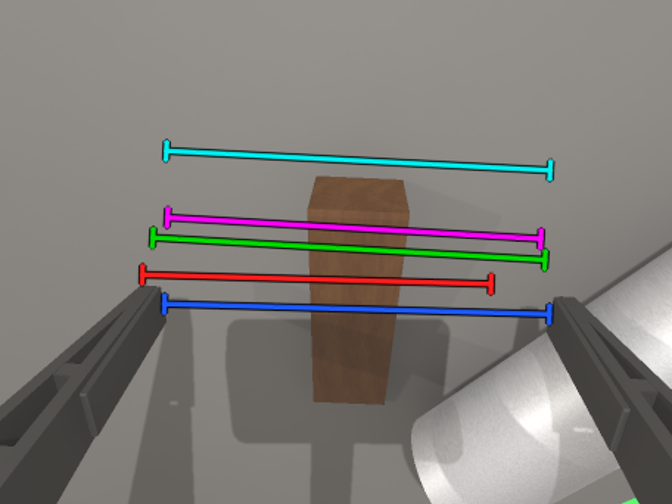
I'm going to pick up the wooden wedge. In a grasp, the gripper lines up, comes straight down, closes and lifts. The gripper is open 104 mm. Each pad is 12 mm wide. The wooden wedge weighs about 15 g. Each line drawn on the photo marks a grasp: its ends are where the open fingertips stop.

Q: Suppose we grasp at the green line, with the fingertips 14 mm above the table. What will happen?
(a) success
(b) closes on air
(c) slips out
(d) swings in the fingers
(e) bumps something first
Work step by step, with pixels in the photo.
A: Open fingertips: (152, 237) and (545, 259)
Way in: clear.
The fingers overlap it by 5 mm from their tips.
Width at the pads: 24 mm
Once gripped, the pads press on it head-on.
Weight: about 15 g
Center of mass: (354, 285), 17 mm horizontally from the middle of where it's gripped
The pads can hold that.
Answer: a
